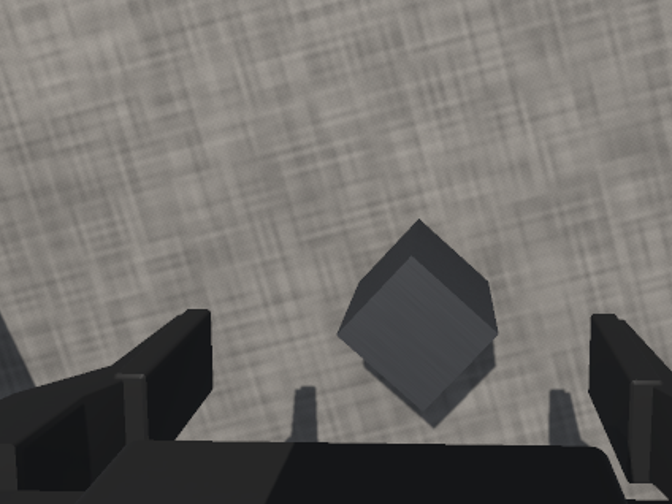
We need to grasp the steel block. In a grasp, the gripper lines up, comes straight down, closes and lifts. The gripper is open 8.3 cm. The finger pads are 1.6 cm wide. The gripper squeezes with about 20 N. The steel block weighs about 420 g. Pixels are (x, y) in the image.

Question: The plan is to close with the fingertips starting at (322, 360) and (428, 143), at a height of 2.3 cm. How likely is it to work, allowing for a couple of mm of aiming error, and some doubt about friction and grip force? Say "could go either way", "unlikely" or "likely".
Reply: could go either way
